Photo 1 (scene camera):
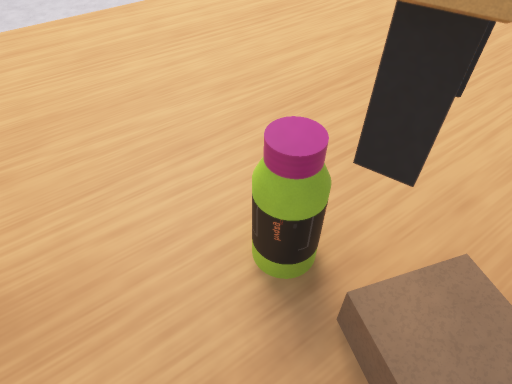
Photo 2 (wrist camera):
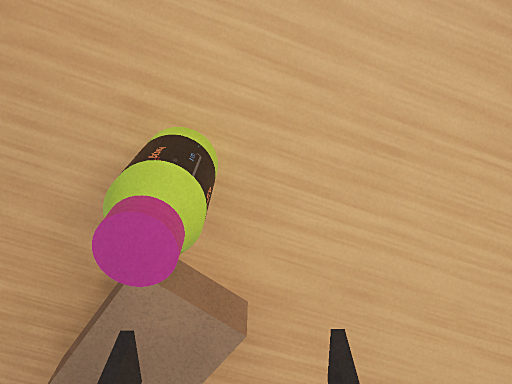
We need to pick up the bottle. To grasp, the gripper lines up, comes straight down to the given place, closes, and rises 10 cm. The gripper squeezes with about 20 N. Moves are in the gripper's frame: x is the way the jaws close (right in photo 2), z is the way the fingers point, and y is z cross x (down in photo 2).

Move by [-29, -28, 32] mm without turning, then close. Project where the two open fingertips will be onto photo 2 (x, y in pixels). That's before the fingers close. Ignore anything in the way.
[78, 241] and [245, 239]

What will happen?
It's held firmly, and lifts cleanly.

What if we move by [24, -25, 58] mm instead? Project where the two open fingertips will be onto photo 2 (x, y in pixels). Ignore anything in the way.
[217, 218] and [363, 216]

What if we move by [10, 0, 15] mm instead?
[175, 326] and [349, 324]
